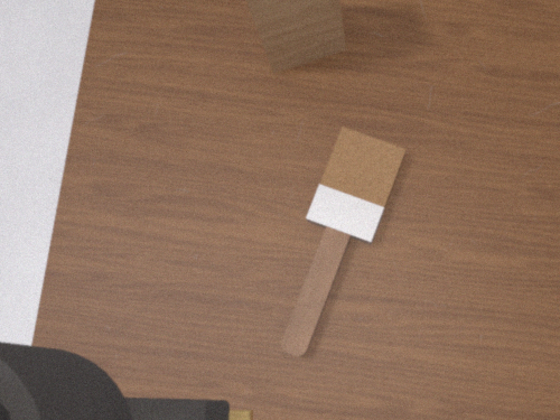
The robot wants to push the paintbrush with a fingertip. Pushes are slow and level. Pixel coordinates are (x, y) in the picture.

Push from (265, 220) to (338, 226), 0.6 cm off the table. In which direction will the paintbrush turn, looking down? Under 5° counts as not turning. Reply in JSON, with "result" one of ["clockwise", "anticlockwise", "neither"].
{"result": "neither"}
